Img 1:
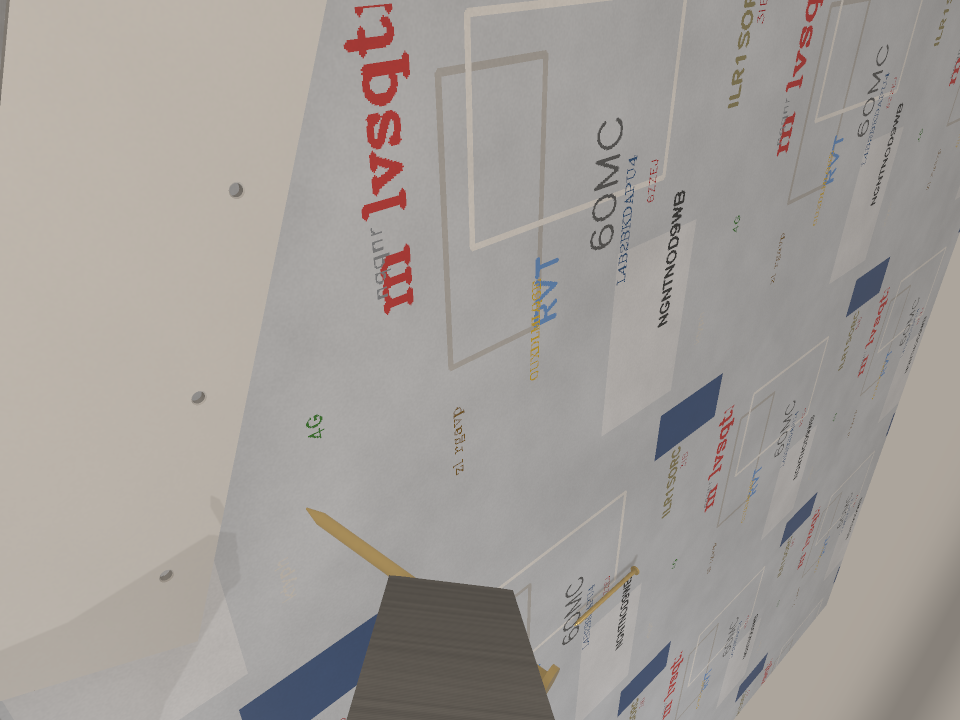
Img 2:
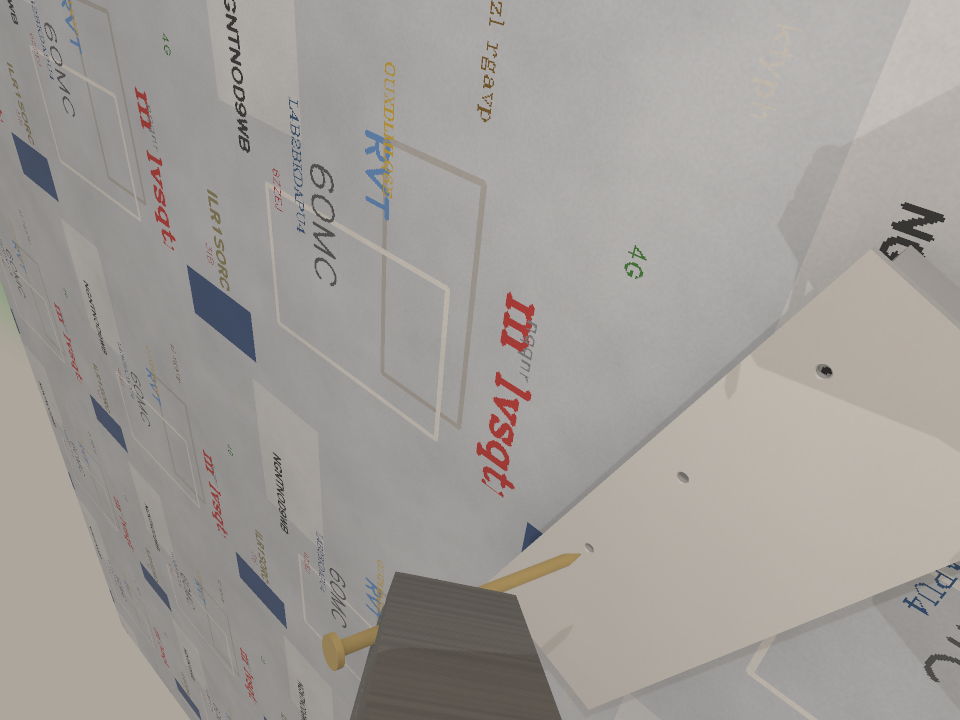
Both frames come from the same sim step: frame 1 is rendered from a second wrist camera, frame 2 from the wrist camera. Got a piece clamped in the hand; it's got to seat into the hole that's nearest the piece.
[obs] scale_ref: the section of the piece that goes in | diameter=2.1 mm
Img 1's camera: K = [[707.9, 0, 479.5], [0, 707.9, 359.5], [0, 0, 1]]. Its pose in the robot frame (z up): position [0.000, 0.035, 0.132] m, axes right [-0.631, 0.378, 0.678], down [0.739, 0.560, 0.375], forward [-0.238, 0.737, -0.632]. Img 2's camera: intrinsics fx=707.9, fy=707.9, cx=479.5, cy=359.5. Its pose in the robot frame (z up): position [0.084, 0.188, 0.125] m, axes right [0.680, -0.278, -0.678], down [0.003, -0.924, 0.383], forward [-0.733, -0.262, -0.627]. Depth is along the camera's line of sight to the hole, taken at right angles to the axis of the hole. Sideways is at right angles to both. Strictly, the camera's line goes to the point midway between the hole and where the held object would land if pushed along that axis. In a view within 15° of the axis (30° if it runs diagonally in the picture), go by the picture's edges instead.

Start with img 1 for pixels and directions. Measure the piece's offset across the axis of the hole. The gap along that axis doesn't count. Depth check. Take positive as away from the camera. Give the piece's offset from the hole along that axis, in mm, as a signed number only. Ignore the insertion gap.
+5

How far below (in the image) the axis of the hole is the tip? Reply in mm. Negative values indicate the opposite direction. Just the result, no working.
+1

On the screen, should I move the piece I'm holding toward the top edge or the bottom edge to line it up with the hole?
top

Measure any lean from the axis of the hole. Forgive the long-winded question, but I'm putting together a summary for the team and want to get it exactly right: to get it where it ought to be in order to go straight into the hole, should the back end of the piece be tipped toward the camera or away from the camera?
Toward

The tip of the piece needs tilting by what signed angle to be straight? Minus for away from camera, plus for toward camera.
-15°
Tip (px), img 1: (306, 508)
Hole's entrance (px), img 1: (199, 398)
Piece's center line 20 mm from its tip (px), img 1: (402, 577)
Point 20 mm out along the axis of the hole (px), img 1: (249, 446)
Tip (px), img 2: (580, 554)
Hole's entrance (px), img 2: (682, 478)
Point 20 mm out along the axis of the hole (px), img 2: (628, 530)
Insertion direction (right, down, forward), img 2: [0.68, -0.38, 0.63]
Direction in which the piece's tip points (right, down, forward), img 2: [0.79, -0.11, 0.60]
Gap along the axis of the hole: 35 mm
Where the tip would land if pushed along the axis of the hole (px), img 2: (682, 457)
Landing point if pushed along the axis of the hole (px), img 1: (211, 416)

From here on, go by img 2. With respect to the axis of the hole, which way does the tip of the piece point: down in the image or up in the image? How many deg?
16° down
